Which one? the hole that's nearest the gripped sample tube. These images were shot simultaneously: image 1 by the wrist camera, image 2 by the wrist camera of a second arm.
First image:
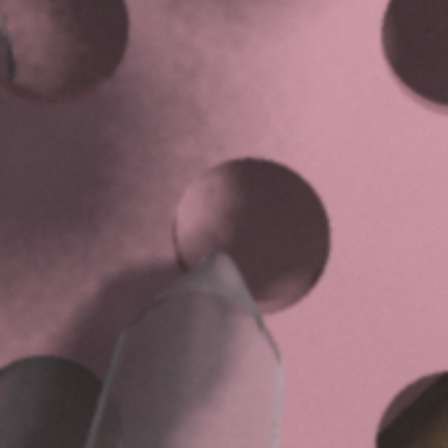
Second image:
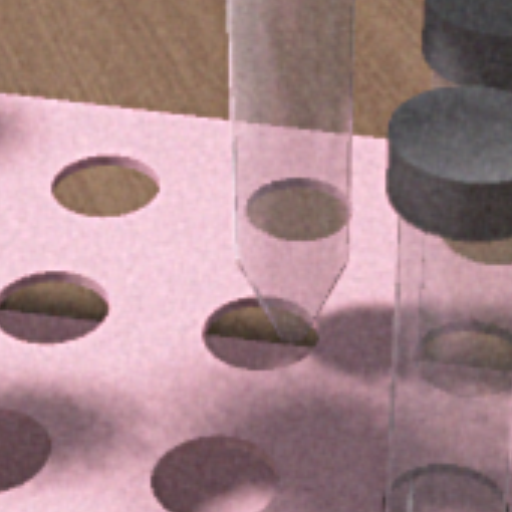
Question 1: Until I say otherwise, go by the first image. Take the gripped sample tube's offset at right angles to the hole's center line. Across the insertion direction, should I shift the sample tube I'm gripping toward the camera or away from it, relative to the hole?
I should shift it toward the camera.

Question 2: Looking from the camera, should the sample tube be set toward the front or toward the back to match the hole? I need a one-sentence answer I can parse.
It should be set toward the front.
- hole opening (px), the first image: (251, 237)
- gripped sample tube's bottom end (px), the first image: (217, 271)
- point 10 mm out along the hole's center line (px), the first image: (242, 301)
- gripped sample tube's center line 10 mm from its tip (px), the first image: (204, 339)
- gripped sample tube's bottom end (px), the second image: (292, 332)
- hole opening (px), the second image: (260, 332)
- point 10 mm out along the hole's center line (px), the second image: (260, 280)
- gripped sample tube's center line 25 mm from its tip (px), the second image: (292, 197)
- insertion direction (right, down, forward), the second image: [-0.08, 0.75, 0.66]
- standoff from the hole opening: 0.0010 m
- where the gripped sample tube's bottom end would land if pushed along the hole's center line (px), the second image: (292, 337)
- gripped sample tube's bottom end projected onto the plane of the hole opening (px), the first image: (218, 265)

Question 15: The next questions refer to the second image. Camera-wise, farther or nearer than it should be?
Nearer

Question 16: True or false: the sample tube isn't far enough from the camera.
True
